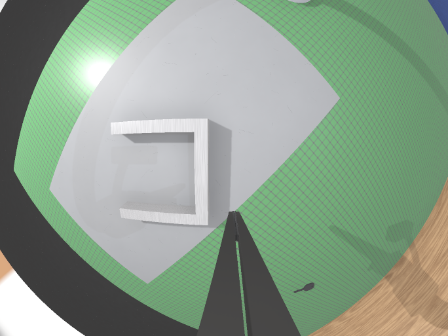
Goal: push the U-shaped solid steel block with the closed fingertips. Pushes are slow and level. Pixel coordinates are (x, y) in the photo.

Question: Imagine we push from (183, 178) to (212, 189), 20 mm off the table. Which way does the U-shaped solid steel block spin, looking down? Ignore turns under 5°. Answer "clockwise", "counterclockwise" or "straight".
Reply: straight
